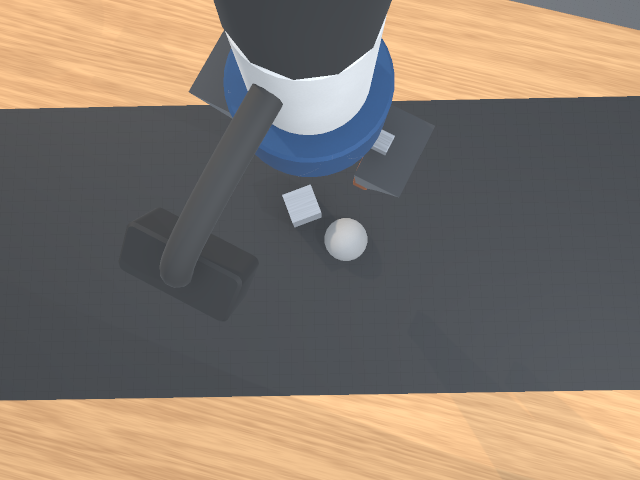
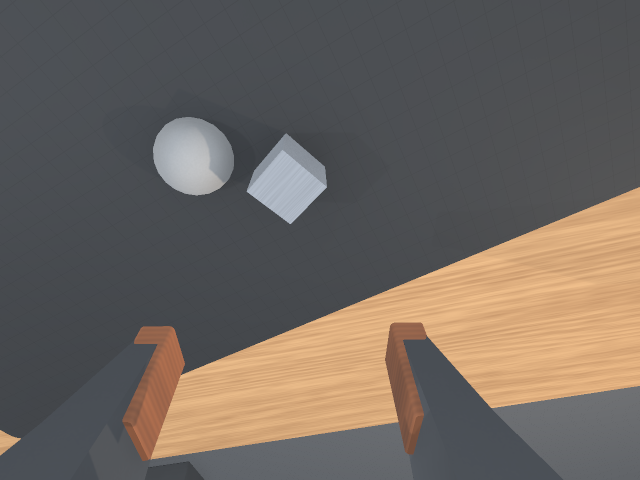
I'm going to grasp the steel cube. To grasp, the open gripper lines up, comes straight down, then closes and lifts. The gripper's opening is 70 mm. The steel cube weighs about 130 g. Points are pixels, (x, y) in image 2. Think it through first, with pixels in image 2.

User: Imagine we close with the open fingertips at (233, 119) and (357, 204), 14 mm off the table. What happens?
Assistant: Way in: clear.
The fingers overlap it by 11 mm from their tips.
Width at the pads: 26 mm
Once gripped, the pads press on it head-on.
Weight: about 130 g
Center of mass: (288, 178), 9 mm horizontally from the middle of where it's gripped
The pads can hold that.
Answer: It's held firmly, and lifts cleanly.
